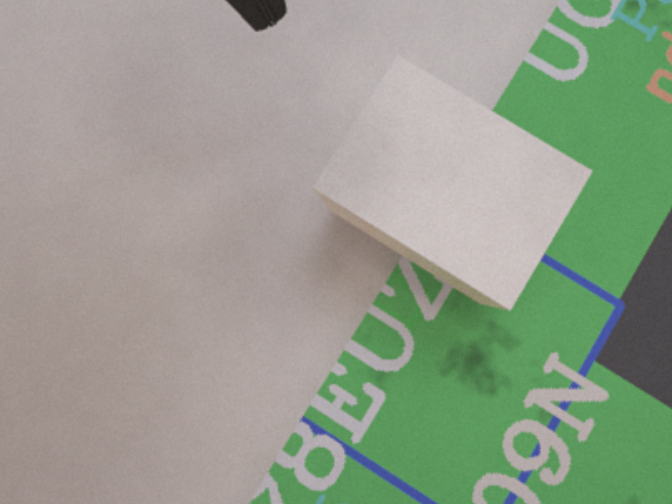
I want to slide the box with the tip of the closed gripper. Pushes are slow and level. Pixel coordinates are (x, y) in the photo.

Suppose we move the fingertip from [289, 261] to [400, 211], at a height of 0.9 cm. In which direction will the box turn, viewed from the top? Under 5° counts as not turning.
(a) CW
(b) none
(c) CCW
a
